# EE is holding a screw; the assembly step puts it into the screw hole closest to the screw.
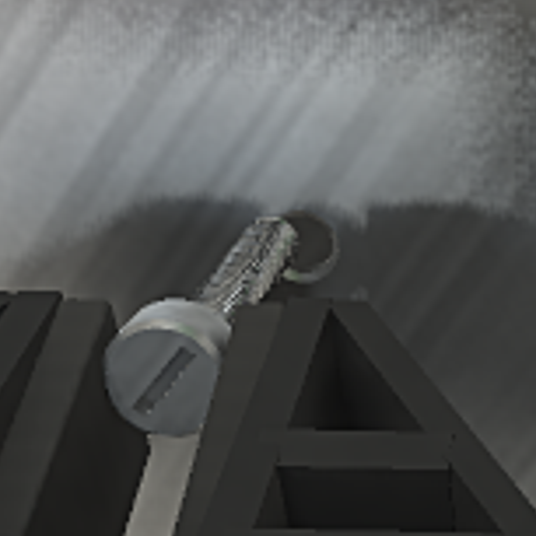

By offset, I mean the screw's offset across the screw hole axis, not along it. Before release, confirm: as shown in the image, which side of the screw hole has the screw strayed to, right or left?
Left
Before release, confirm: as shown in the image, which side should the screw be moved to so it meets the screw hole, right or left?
Right
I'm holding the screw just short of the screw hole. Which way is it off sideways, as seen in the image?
Left.
